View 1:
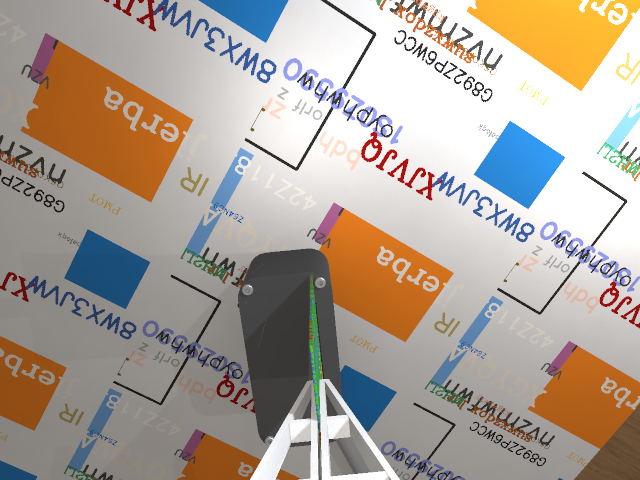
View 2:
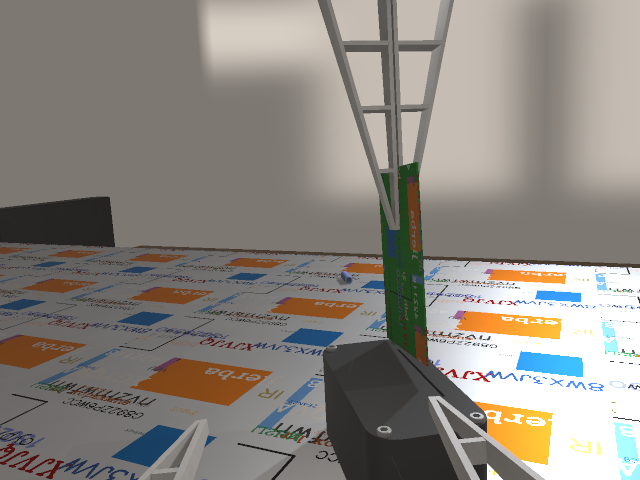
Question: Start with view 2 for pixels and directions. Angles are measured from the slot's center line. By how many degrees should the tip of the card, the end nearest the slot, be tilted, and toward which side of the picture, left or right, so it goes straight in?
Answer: 2° to the left

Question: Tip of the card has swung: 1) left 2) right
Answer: 2

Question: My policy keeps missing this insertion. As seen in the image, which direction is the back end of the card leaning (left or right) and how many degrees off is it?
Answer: Left, 2 degrees

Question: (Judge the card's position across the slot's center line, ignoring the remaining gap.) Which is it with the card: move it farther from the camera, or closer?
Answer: Move it closer to the camera, 14.2 mm.

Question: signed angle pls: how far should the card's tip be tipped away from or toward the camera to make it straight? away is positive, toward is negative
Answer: +5°

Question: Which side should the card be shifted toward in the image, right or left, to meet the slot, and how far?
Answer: Right, 5.5 mm

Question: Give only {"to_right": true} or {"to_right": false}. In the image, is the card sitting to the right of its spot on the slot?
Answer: {"to_right": false}
